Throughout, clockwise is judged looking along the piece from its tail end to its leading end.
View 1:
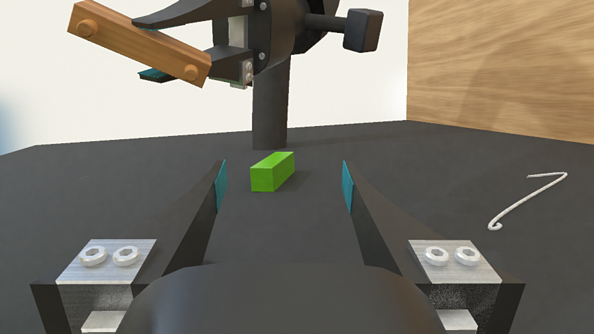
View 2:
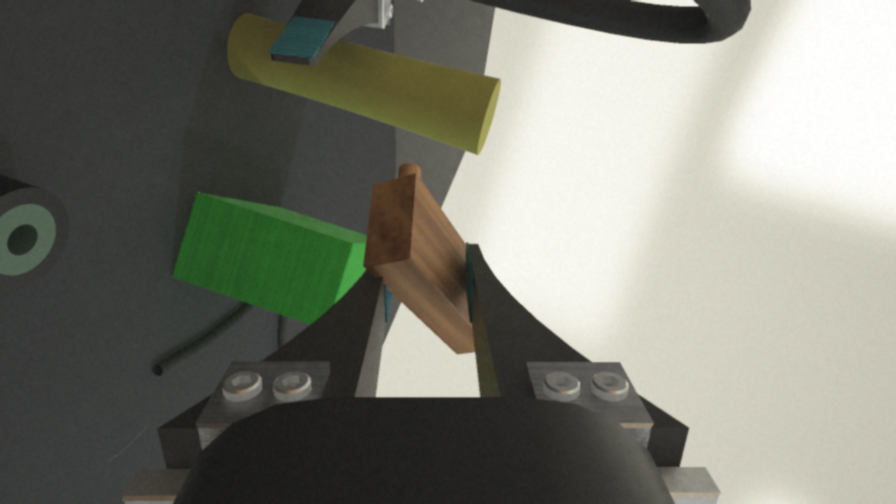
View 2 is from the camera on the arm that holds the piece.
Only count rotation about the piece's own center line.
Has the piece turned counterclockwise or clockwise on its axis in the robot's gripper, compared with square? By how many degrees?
24.5° counterclockwise
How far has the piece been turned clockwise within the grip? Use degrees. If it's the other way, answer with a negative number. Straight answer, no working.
-24.5
